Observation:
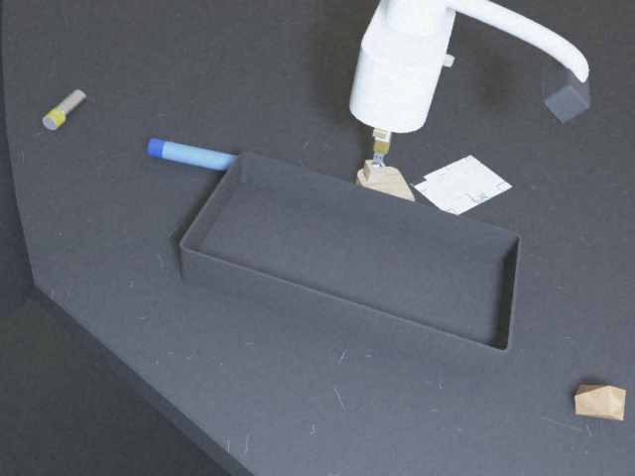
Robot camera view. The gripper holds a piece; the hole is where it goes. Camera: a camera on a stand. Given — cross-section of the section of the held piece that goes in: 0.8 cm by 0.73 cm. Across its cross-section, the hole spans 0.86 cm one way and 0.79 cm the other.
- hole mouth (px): (376, 164)
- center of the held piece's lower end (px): (378, 160)
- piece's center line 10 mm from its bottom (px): (380, 151)
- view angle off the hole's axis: 53°
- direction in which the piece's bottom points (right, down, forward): [-0.11, 0.68, 0.72]
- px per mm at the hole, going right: 1.1
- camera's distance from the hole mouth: 57.7 cm
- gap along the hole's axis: 4.3 mm
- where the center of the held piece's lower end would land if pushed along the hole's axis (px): (377, 163)
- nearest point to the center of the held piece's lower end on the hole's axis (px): (377, 160)
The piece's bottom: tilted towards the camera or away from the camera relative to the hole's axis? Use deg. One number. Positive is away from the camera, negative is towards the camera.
2
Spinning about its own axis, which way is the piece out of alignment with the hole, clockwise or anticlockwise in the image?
It's out clockwise.
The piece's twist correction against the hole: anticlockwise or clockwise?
The twist correction is anticlockwise.
